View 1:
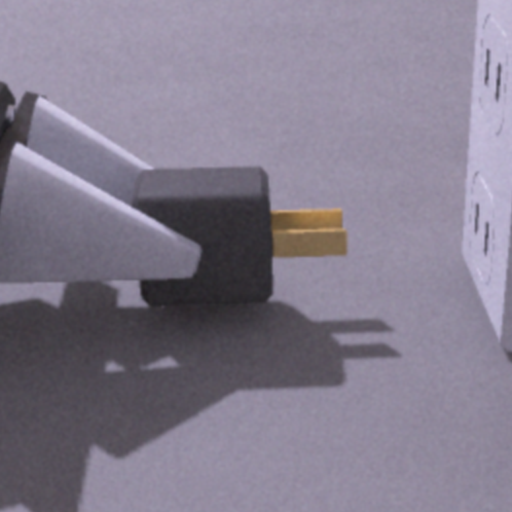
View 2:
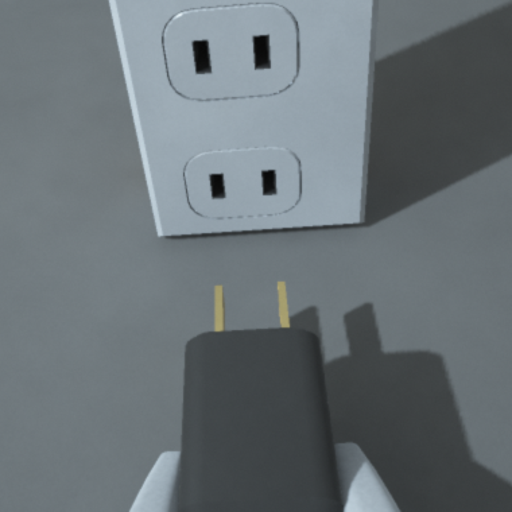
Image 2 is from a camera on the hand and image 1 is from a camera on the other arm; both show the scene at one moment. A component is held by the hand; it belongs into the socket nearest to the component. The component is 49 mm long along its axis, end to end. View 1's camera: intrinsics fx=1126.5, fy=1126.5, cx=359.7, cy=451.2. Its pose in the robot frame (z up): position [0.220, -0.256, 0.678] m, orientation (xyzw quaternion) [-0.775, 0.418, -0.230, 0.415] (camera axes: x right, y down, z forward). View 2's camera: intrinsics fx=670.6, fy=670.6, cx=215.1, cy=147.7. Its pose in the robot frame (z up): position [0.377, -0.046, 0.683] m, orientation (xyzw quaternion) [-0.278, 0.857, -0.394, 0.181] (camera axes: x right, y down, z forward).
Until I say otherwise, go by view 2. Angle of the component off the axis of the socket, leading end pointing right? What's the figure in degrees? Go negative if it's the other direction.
0
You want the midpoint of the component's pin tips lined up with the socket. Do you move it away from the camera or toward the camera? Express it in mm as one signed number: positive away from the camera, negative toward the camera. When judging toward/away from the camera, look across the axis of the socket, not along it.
0.4
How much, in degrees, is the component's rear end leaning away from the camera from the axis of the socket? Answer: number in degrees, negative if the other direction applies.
0
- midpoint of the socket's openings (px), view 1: (481, 228)
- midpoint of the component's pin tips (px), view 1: (344, 231)
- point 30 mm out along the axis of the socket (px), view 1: (359, 232)
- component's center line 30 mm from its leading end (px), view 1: (220, 235)
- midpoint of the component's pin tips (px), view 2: (250, 292)
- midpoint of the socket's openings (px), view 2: (243, 184)
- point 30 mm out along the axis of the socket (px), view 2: (248, 279)
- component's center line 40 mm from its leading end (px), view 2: (261, 490)
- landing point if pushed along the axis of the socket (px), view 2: (244, 183)
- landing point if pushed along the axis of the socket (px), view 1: (481, 227)
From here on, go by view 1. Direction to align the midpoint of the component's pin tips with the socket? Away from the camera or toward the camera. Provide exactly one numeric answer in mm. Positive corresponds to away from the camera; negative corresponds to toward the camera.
0.5
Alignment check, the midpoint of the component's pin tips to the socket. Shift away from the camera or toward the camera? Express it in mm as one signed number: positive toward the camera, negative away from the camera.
-0.5
